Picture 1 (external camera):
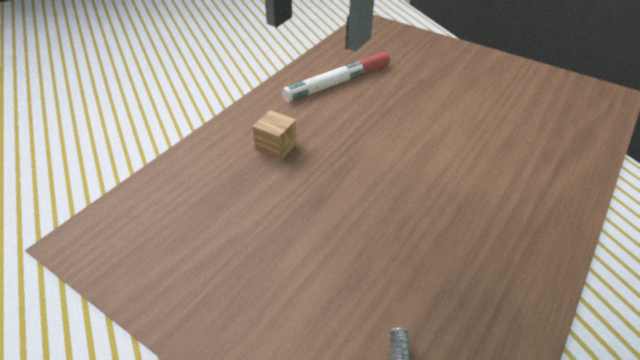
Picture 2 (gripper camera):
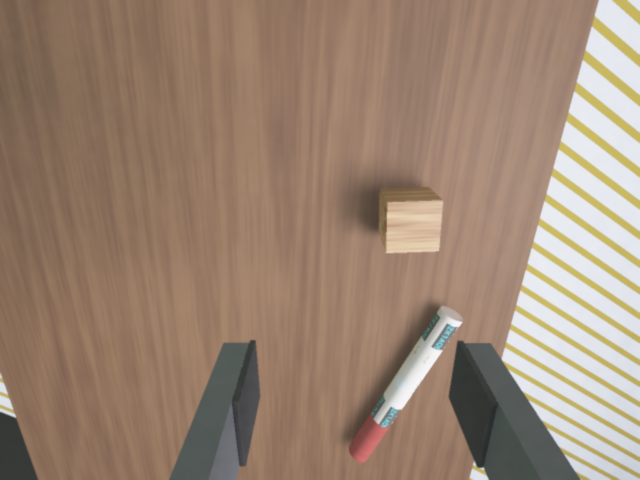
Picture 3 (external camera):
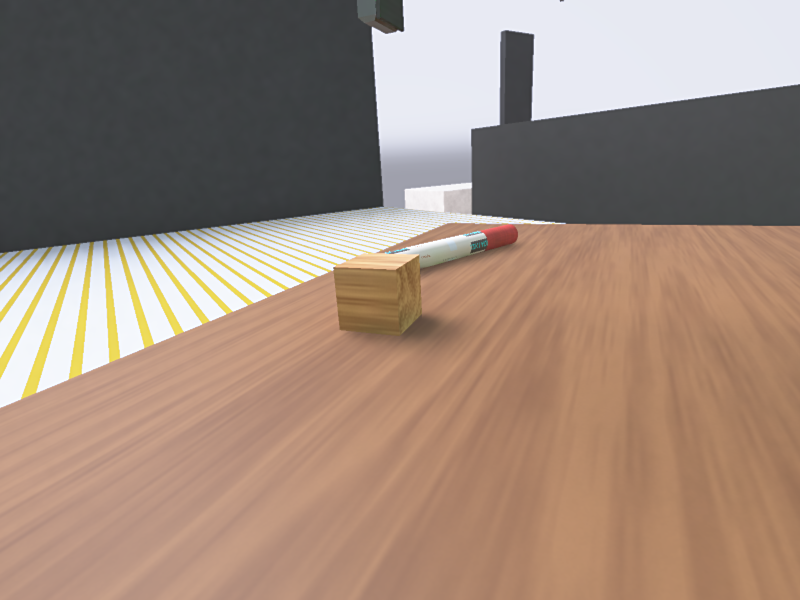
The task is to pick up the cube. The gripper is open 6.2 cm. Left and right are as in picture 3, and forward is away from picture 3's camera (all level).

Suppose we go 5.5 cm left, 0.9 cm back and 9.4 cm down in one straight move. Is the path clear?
Yes.
